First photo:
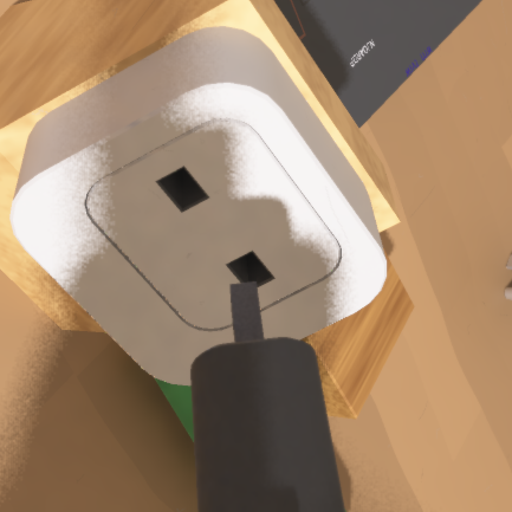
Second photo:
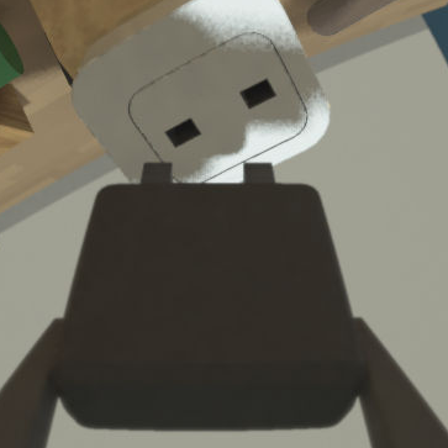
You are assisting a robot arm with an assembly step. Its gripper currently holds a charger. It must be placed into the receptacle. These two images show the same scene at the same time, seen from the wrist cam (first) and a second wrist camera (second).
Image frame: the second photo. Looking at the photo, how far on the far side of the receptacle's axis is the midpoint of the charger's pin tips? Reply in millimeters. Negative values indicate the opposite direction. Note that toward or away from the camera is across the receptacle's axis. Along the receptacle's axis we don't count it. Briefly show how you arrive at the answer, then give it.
The second photo: tip at (207, 168), receptacle at (220, 113)
The first photo: tip at (246, 343), receptacle at (217, 231)
Let g be the gap along the axis, d the offset away from the second photo's camera, and s the offset to the right in the second photo
s ≈ -5.3 mm
In the second photo it looks 11.4 mm out along the axis: 0.42 g + 0.91 d + 0.04 s = 11.4
In the first photo it looks 17.6 mm out along the axis: 0.64 g - 0.15 d - 0.76 s = 17.6
Solving: g = 21.8 mm, d = 2.7 mm
Answer: +2.7

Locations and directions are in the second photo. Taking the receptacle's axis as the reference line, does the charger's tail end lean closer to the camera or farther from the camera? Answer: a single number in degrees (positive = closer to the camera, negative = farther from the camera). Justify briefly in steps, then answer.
If it were straight, the charger would be seen about 31° from end-on
It's seen about 32° from end-on
Its tail end leans 32 - 31 = 1° farther from the camera, so its tip points closer to the camera
Answer: -1

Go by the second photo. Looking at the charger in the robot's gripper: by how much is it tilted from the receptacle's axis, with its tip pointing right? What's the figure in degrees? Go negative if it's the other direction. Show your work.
Tip at (207, 168)
50 mm back along its center line: (208, 349)
If it were straight, that would be at (233, 341)
The difference has a component of 26.6 px left
At about 6.67 px/mm, that's 26.6 / 6.67 = 4.0 mm
Its tail end leans asin(4.0 / 50) = 5° that way, so its tip points right
Answer: +5

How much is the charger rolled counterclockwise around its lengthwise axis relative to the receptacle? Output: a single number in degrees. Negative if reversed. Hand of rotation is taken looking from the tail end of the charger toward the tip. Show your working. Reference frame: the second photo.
Across its tip, its midline runs from (144, 168) to (270, 168)
Matched to the receptacle, that would run from (154, 193) to (265, 142)
So it's rolled about 29° clockwise
Answer: -29

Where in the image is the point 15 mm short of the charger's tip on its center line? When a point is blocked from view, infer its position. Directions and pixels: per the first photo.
(255, 425)

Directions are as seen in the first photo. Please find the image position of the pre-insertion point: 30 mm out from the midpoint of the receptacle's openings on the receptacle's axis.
(224, 363)

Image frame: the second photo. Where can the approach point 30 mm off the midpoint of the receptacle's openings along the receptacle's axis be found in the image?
(233, 172)

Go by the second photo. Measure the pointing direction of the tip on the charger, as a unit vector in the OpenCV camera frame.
[-0.01, -0.70, 0.71]

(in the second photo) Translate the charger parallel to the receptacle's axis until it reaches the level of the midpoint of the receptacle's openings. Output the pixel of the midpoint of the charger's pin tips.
(201, 126)

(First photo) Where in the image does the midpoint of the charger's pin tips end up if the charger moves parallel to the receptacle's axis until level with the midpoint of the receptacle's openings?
(239, 251)

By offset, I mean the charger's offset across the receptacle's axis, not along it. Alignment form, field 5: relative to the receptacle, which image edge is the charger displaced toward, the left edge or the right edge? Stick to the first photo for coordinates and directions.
Right edge

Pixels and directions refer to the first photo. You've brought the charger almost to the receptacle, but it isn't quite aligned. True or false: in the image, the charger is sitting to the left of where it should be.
False
